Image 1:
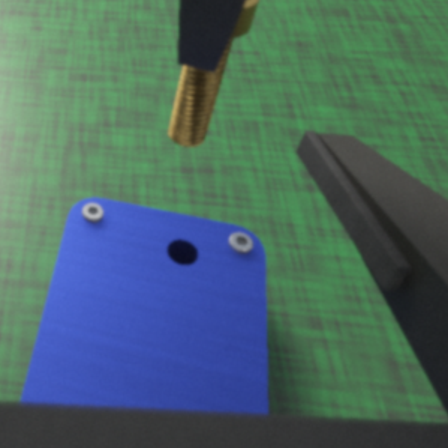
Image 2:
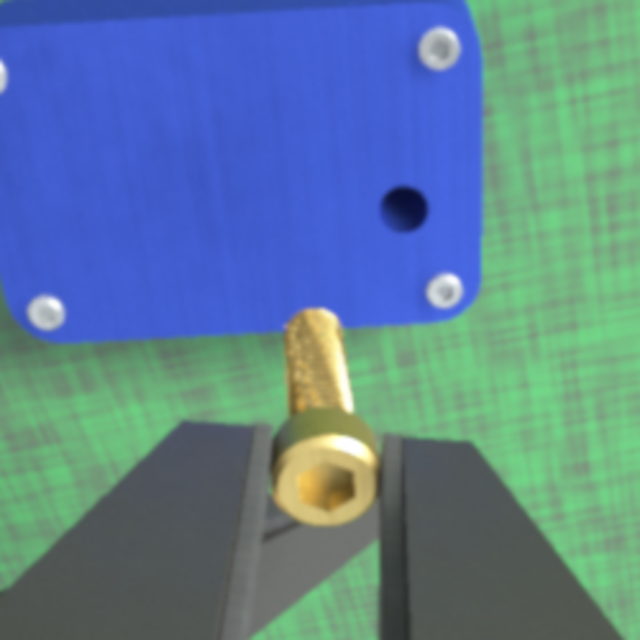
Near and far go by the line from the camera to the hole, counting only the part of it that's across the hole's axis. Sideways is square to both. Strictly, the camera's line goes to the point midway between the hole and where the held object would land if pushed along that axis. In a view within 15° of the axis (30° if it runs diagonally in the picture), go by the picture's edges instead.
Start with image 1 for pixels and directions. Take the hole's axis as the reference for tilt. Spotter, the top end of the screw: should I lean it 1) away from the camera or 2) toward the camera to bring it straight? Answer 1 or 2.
2
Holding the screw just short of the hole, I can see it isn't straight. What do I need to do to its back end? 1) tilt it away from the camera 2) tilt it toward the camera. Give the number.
2
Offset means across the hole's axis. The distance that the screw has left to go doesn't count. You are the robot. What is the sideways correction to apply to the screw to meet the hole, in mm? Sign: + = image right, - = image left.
+5 mm
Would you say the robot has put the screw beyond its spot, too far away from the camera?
No
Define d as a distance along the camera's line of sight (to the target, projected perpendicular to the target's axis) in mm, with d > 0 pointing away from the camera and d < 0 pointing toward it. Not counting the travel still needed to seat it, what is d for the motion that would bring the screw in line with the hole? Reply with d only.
11
